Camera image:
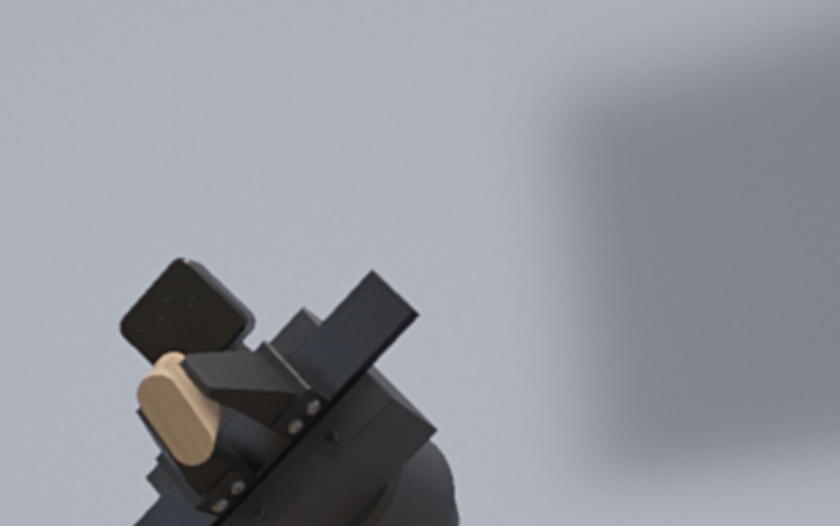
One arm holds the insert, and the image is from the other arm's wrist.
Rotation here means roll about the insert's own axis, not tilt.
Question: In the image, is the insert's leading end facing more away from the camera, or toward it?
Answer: toward
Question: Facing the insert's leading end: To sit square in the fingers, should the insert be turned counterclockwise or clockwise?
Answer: counterclockwise
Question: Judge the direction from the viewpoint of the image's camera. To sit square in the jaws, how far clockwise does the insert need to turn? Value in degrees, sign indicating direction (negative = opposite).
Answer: -14
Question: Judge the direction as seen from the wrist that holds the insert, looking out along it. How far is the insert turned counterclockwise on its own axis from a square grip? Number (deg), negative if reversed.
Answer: +14
